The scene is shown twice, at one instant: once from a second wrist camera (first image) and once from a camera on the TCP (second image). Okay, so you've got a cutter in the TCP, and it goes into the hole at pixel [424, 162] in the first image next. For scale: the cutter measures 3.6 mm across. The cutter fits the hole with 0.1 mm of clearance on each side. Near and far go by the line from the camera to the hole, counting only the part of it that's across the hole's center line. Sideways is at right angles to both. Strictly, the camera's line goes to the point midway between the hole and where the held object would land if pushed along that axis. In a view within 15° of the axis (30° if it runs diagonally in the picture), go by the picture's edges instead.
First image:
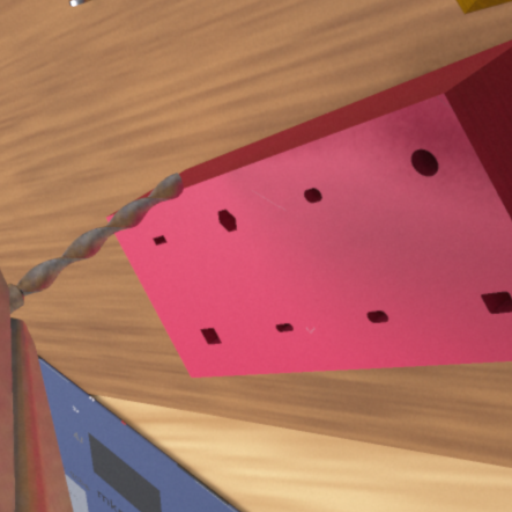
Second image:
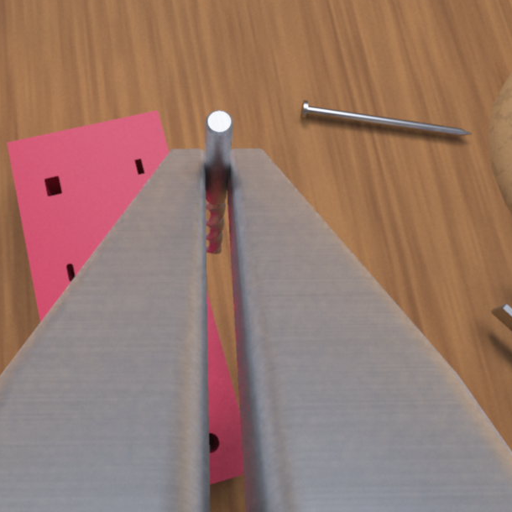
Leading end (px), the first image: (179, 182)
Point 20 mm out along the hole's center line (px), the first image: (330, 232)
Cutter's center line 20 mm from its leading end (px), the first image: (87, 245)
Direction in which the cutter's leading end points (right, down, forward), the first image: [0.74, -0.45, 0.49]
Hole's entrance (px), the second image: (209, 443)
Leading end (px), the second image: (213, 250)
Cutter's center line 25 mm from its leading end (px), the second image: (214, 212)
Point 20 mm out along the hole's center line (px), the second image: (216, 444)
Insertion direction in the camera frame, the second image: [-0.06, 0.35, 0.94]
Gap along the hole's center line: 9 mm
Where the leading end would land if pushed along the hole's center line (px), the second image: (210, 260)
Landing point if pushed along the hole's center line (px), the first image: (216, 159)
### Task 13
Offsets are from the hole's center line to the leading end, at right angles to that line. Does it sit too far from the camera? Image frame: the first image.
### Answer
Yes.
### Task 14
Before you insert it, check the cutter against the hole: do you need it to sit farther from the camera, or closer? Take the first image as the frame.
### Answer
Closer
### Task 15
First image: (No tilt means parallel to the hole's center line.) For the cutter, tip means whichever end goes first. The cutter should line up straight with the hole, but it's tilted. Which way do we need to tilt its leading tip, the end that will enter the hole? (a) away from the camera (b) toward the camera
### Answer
a
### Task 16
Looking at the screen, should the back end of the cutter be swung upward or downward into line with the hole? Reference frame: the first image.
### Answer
upward
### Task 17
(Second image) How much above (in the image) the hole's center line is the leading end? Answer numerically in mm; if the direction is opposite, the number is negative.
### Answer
39
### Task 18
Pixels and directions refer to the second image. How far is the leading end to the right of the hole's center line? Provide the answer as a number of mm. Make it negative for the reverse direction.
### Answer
0
